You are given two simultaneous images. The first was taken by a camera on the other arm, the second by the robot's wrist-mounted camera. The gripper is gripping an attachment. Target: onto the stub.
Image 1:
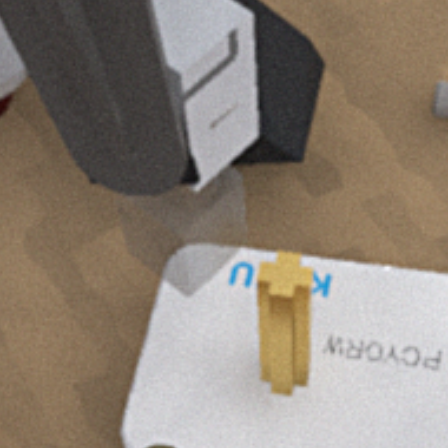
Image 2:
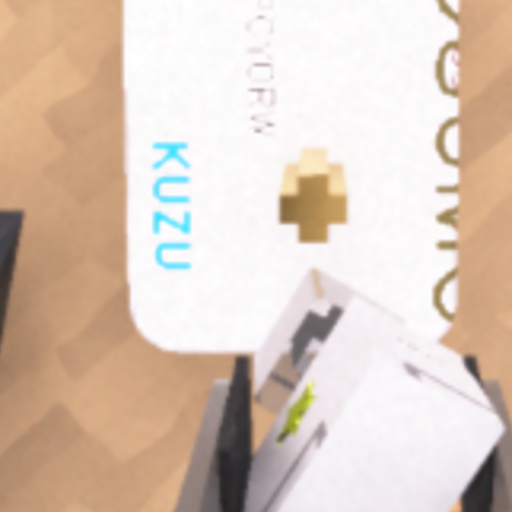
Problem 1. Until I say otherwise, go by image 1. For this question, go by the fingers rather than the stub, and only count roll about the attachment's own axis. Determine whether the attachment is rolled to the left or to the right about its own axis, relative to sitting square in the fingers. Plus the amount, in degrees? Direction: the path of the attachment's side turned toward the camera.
Left, 31.6°
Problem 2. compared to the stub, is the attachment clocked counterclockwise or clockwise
clockwise
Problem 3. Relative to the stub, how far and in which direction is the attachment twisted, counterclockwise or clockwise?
It's twisted 31.6° clockwise.
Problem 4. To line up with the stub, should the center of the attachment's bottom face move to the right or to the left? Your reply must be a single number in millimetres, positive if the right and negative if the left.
+19.0
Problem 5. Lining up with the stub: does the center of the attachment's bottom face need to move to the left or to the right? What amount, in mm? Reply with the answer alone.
Right, 19.0 mm
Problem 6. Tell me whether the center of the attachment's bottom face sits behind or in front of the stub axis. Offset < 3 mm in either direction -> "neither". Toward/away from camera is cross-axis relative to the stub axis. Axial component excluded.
neither
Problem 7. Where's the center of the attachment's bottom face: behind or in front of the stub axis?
Behind
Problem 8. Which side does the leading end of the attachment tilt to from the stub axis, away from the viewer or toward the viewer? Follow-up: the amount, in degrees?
Away, 3.0°
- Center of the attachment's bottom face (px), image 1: (187, 246)
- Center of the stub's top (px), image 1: (285, 273)
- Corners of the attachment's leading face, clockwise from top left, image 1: (124, 250), (185, 196), (250, 242), (189, 299)
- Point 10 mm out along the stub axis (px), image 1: (284, 242)
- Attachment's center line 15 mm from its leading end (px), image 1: (180, 199)
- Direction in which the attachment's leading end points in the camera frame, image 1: [0.03, 0.44, 0.90]
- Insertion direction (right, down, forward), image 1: [0.02, 0.49, 0.87]
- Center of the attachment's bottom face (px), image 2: (330, 340)
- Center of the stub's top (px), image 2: (313, 209)
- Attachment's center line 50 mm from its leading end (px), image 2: (359, 459)
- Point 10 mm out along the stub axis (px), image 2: (313, 220)
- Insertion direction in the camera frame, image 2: [-0.03, -0.09, 1.00]
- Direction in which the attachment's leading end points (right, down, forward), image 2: [-0.09, -0.09, 0.99]
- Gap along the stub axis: 7.9 mm
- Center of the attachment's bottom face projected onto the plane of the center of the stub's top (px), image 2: (329, 326)
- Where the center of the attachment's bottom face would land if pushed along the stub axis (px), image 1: (190, 271)
